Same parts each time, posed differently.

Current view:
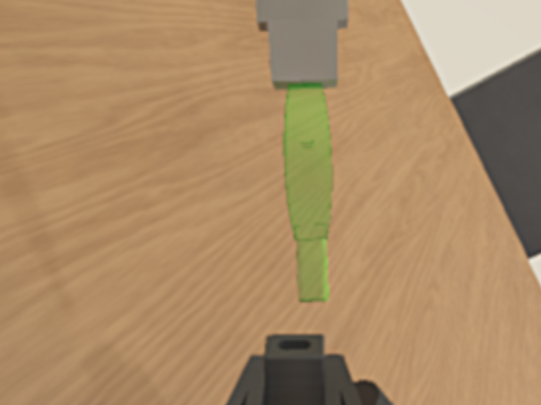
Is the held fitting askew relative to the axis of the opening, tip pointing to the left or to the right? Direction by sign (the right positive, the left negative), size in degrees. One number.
0.6
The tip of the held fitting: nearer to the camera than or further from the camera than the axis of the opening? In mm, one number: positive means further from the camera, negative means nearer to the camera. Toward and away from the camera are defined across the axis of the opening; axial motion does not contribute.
-0.8
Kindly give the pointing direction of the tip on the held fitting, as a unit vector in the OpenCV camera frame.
[0.04, 0.99, 0.12]
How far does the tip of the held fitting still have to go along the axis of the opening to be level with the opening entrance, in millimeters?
11.4 mm

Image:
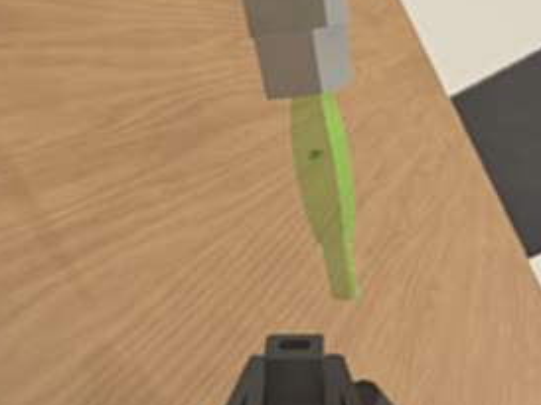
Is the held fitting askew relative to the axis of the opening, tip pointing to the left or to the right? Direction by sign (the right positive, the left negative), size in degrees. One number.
8.8
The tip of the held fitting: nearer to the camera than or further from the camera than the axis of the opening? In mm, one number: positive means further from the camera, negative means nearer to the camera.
5.2
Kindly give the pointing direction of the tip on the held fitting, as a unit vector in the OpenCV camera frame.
[0.17, 0.92, 0.36]
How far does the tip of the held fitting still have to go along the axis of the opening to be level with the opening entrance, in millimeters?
9.1 mm

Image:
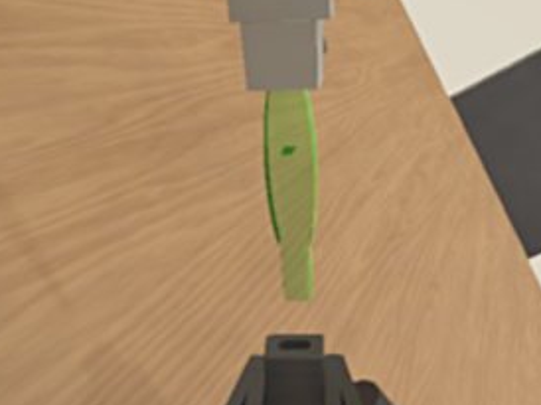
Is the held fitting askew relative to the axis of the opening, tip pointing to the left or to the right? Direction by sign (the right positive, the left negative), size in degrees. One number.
1.4
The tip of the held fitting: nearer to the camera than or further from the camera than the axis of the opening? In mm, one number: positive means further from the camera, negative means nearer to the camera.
0.8
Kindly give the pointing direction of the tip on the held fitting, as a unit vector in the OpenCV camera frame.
[0.04, 0.91, 0.42]
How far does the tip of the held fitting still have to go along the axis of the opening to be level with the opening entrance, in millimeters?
11.3 mm

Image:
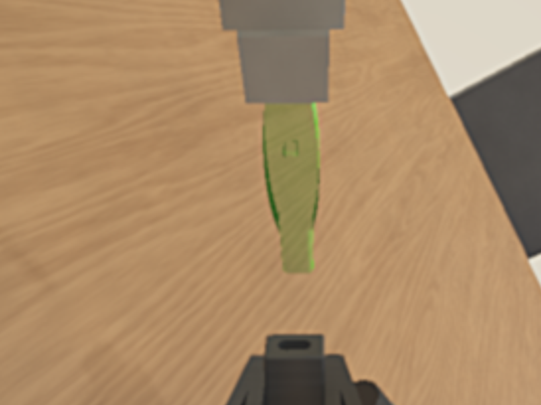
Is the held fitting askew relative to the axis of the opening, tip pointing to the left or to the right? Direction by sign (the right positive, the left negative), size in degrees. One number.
1.0
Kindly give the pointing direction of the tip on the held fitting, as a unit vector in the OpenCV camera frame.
[0.01, 0.66, 0.75]
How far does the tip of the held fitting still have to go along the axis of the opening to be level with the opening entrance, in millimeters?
18.9 mm
